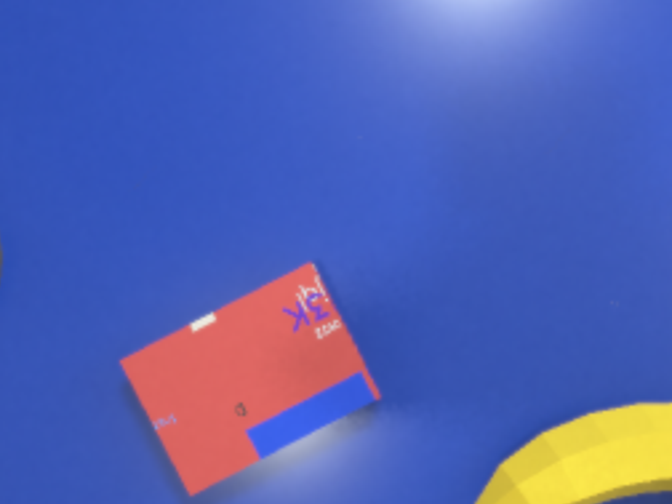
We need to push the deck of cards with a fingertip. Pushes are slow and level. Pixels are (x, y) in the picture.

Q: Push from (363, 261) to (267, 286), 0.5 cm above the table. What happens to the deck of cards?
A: It slides, and turns counterclockwise by about 25° (seen from above).
